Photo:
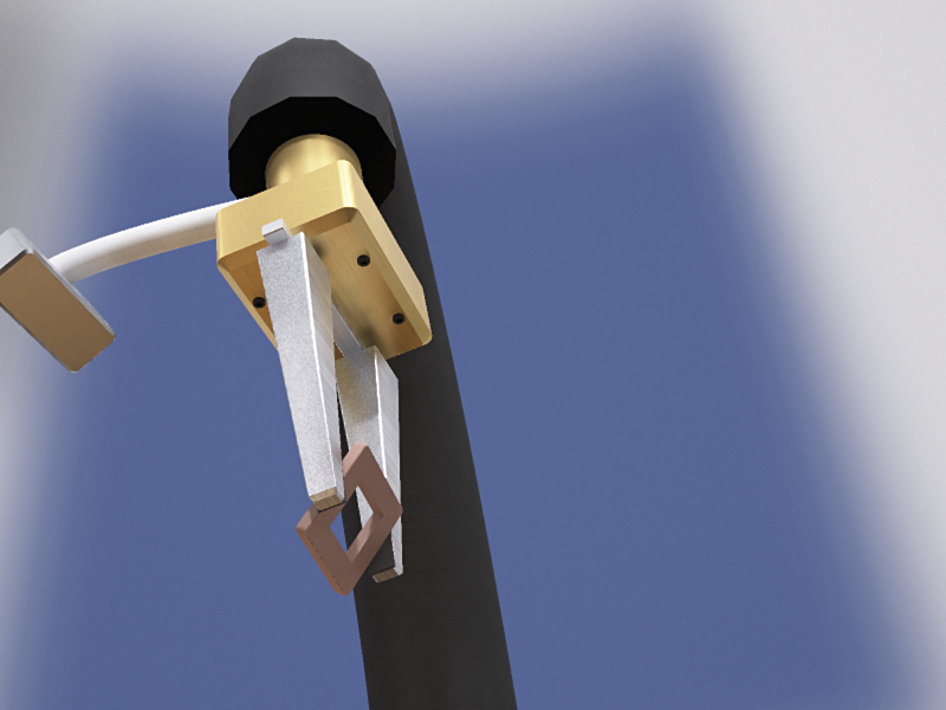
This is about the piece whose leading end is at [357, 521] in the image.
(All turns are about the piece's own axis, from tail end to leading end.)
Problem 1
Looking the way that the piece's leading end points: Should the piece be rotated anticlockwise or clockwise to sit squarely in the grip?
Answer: Clockwise
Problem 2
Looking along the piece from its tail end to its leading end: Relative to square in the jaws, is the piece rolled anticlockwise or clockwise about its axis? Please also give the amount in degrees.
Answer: 5° anticlockwise
